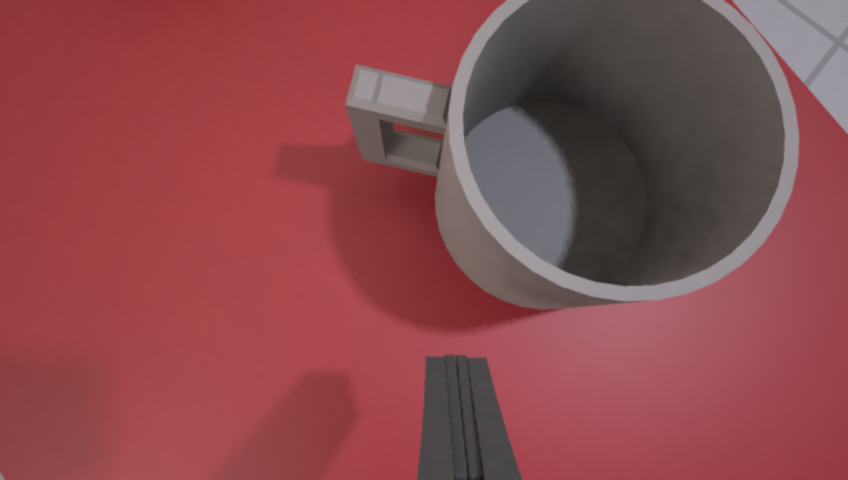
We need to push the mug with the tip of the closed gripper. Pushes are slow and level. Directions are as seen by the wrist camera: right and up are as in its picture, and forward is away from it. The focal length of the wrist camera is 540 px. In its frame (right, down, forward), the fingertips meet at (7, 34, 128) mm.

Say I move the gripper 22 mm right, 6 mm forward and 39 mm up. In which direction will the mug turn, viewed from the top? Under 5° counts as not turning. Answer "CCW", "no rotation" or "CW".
no rotation

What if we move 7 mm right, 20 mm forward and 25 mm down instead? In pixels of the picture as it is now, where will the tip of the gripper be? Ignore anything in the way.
(476, 455)
